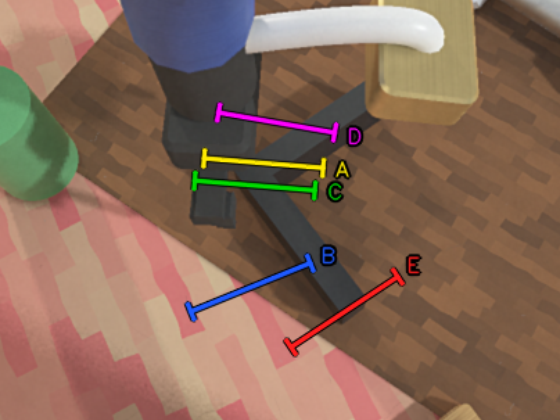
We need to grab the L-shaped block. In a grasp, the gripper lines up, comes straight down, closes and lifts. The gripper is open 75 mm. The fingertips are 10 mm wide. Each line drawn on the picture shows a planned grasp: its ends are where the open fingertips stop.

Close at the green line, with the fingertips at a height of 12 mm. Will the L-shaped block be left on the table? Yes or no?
No
